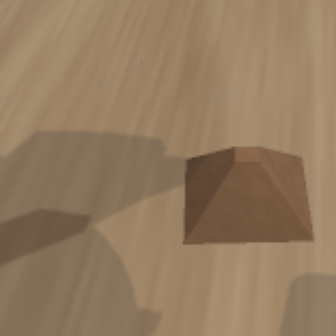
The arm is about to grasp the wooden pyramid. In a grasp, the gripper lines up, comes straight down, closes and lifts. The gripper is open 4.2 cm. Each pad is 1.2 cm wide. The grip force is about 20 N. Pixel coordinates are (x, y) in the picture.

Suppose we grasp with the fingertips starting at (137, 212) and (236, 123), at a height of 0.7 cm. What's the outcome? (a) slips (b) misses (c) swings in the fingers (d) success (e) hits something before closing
a
